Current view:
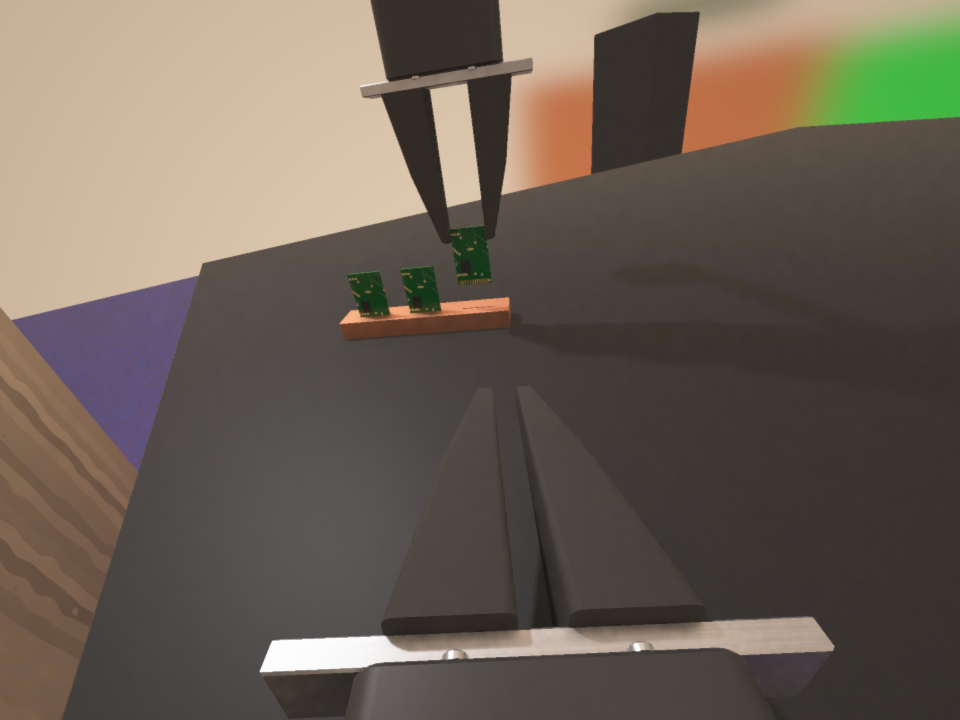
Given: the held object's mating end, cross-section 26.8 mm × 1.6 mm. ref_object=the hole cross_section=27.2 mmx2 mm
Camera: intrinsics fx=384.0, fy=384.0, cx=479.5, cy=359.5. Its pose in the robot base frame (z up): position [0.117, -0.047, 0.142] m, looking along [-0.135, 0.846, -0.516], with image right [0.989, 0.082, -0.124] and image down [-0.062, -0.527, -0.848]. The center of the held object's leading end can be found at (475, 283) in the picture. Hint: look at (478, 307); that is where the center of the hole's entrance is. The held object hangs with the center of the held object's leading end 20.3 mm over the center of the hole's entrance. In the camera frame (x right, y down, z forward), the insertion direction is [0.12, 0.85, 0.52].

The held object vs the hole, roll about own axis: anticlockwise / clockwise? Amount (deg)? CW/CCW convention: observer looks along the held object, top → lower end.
0 degrees
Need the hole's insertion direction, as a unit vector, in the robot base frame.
[0.00, 0.00, -1.00]
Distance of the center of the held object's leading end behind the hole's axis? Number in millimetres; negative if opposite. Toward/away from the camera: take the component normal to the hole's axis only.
0
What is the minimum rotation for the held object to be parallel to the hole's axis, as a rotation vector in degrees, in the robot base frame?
[1, 0, 0]
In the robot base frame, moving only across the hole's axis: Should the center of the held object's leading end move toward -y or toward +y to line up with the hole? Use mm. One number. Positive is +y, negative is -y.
0
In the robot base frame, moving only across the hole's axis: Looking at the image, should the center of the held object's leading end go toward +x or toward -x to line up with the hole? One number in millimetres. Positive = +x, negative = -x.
0
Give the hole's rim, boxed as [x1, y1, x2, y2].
[462, 305, 494, 309]
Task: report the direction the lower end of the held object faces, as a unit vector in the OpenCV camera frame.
[0.12, 0.85, 0.51]
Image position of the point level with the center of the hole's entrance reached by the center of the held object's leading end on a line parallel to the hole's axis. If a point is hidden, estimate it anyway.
(478, 307)
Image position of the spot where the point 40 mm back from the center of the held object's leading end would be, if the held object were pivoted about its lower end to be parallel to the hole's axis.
(468, 233)
